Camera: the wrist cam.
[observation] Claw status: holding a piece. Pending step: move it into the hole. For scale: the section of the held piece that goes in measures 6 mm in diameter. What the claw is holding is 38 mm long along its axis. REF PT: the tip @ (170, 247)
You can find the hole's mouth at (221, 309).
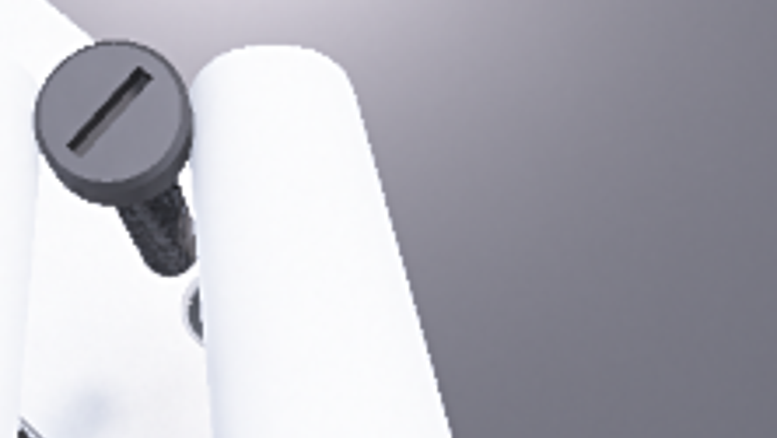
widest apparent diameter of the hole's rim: 69 px
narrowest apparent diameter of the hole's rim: 67 px
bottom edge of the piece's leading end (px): (171, 278)
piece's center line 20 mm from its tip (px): (143, 186)
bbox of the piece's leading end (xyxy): [140, 217, 201, 278]
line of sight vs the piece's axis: 16°

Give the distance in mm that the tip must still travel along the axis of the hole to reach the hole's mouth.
Hard to tell when looking along the axis: probably 11 to 28 mm. A side view would help.
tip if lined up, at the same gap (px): (222, 252)
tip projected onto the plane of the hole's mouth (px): (176, 305)

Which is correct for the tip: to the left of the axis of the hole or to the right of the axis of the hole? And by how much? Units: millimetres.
left, 4.9 mm

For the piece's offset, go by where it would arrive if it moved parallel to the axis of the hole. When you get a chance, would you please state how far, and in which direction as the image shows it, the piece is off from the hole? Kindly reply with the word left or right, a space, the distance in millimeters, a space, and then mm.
left 4.9 mm

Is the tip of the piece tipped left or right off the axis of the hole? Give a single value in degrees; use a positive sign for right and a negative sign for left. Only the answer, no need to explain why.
5
